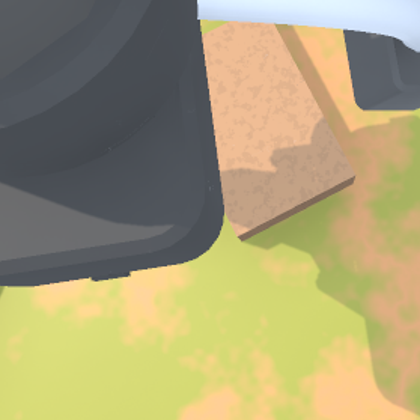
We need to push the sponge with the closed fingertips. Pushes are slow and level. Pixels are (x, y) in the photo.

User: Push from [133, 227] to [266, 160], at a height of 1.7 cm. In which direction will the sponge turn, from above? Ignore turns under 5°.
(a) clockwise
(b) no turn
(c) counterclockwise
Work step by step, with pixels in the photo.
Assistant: In the photo, it goes mostly right.
The center of mass is at [252, 123].
The push's line passes below the center of mass.
Pushing right, below the center of mass, turns it counterclockwise.
Answer: c
